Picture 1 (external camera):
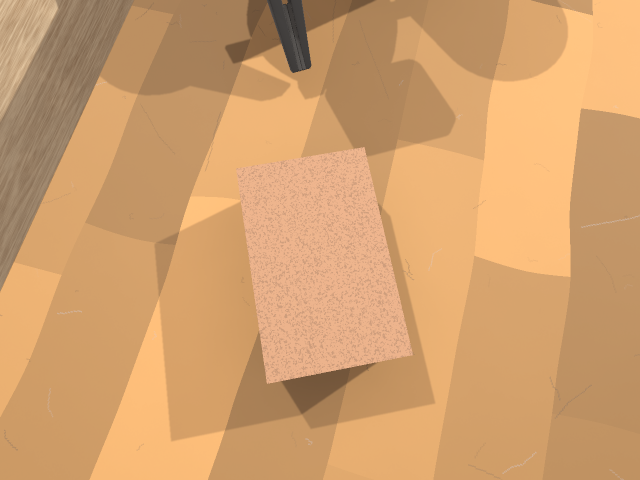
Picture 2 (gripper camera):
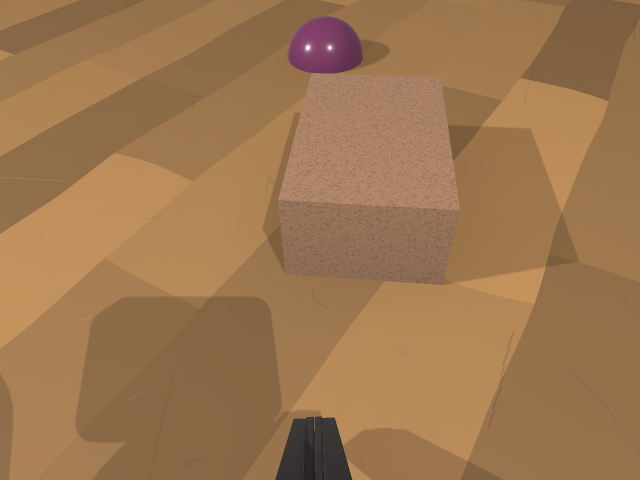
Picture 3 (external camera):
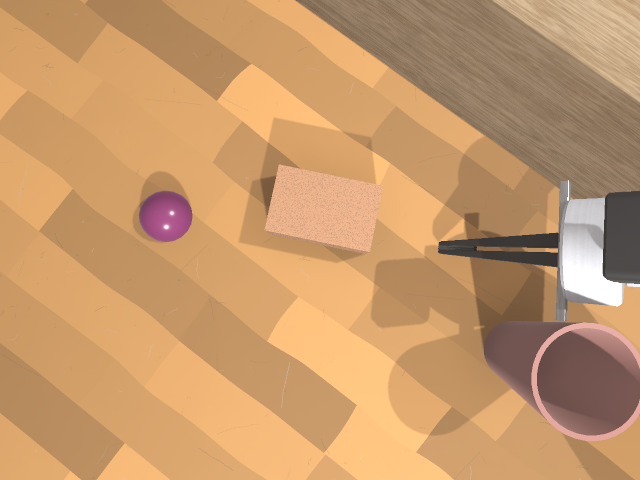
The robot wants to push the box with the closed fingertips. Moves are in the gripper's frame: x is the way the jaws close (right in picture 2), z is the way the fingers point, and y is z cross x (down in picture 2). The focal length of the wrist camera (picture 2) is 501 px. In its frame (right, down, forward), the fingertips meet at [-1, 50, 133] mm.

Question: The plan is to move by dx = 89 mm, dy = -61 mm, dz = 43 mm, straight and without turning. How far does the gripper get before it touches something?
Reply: All the way

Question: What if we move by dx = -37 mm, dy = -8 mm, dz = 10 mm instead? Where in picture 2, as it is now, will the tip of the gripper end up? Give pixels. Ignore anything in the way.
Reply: [184, 388]

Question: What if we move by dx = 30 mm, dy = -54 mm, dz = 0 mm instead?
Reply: [424, 223]
